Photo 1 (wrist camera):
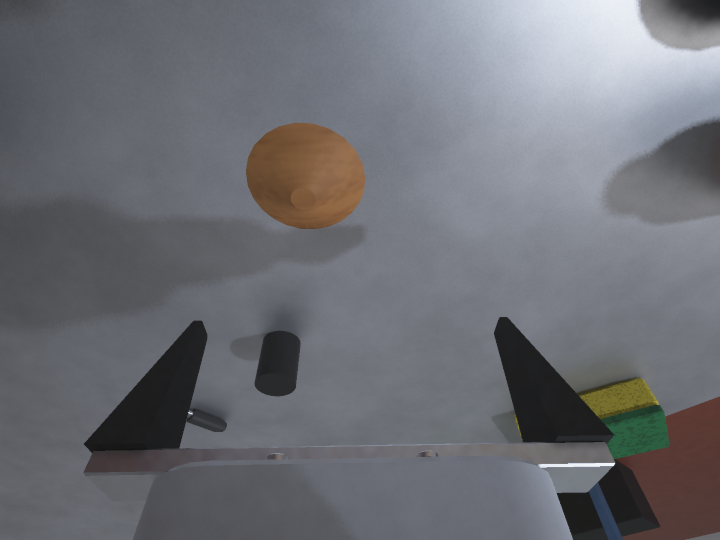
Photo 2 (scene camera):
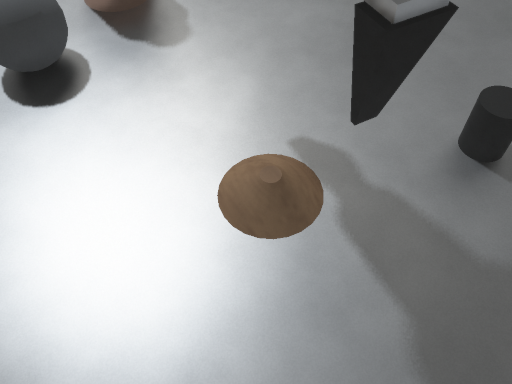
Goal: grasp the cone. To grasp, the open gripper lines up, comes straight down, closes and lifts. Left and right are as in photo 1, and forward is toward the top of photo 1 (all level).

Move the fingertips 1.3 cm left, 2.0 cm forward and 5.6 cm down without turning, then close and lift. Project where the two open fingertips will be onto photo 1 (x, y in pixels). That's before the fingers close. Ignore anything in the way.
(196, 191) and (438, 190)

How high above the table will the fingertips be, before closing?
1.1 cm

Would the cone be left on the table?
Yes.

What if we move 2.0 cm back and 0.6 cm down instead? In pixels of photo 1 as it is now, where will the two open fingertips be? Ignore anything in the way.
(220, 350) and (480, 347)

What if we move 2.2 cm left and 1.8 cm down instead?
(157, 291) and (424, 288)

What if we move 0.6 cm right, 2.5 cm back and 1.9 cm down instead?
(247, 330) and (485, 328)

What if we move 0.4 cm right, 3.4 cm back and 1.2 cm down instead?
(242, 358) and (479, 355)
